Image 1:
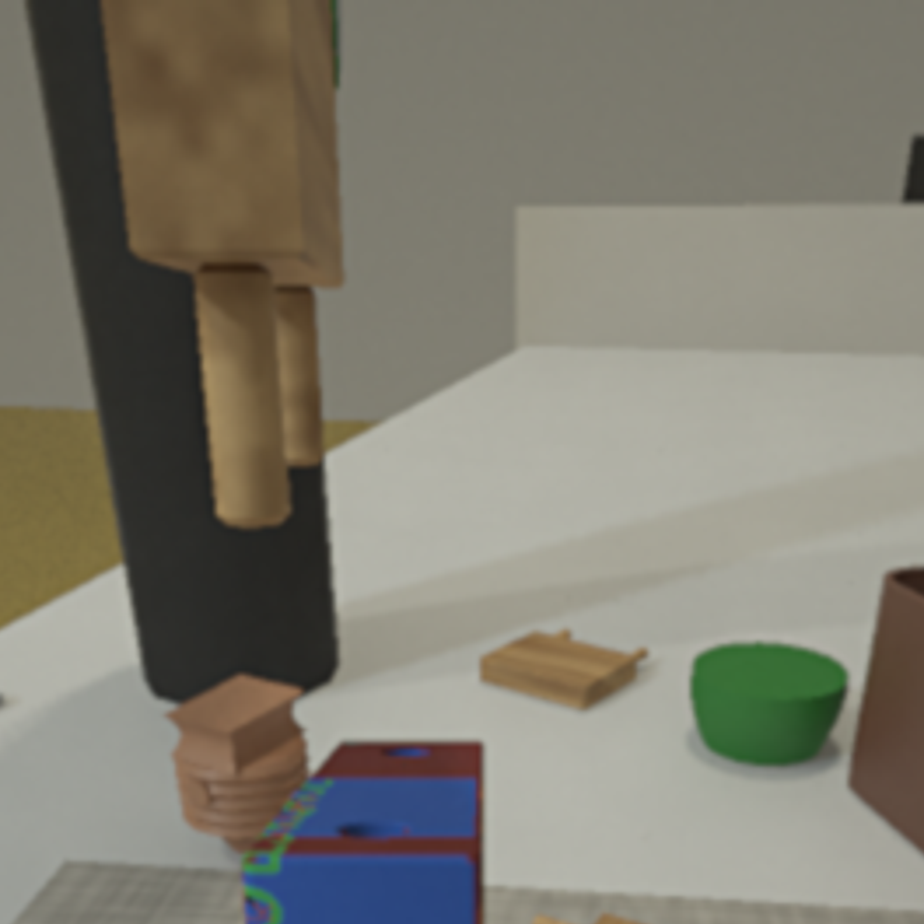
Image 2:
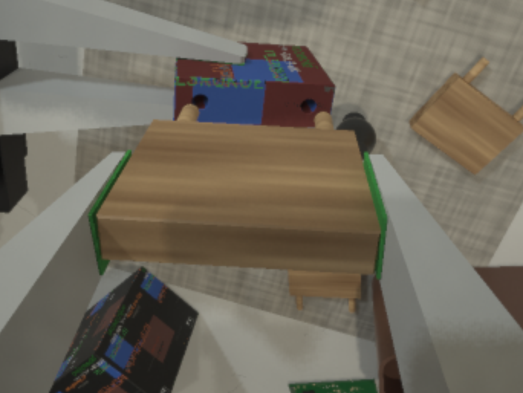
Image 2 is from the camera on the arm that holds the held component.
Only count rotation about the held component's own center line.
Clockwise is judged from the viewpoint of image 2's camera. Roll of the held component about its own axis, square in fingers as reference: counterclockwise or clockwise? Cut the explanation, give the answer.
clockwise
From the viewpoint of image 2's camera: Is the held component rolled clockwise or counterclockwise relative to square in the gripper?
clockwise
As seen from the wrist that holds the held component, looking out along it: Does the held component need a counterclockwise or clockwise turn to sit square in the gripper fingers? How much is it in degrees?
3° counterclockwise
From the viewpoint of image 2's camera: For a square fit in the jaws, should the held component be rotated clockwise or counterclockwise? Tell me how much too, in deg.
3° counterclockwise
